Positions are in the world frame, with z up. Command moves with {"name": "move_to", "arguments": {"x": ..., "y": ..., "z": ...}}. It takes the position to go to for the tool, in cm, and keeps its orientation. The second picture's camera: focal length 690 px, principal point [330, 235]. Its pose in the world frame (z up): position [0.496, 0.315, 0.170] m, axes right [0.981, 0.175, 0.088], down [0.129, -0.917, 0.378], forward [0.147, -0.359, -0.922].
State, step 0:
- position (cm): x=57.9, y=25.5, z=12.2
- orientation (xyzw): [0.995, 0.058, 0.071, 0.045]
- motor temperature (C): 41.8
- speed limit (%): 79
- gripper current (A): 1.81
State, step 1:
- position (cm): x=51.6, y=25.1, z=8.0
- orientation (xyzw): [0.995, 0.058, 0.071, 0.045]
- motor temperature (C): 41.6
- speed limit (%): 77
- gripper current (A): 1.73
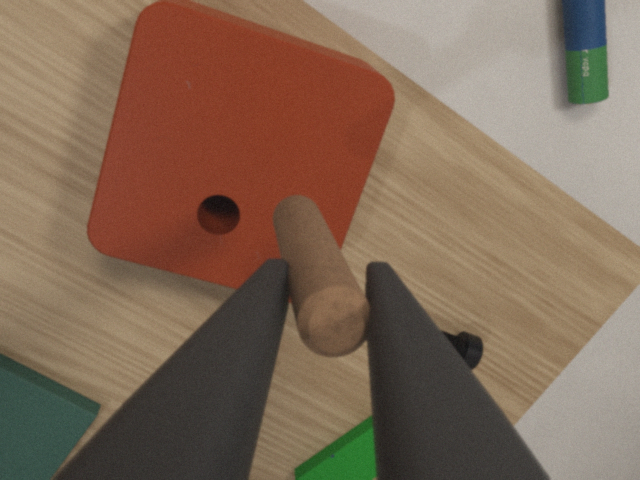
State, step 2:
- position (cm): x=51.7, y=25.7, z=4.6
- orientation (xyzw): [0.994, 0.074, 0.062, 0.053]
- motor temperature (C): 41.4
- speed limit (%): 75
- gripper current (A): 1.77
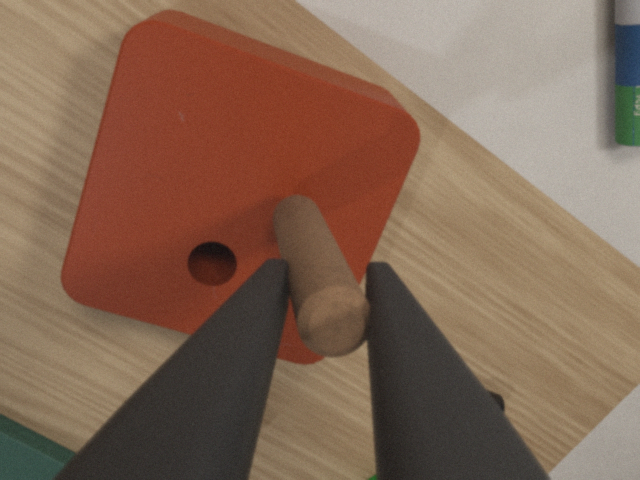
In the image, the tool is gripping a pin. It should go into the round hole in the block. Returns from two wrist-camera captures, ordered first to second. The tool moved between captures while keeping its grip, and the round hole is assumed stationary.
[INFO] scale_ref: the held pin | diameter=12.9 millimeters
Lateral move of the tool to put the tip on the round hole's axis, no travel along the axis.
{"name": "move_to", "arguments": {"x": 49.6, "y": 23.6, "z": 4.6}}
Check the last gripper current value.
1.77 A
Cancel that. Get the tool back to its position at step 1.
{"name": "move_to", "arguments": {"x": 51.6, "y": 25.1, "z": 8.0}}
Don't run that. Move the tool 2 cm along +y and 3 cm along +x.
{"name": "move_to", "arguments": {"x": 54.7, "y": 27.7, "z": 4.6}}
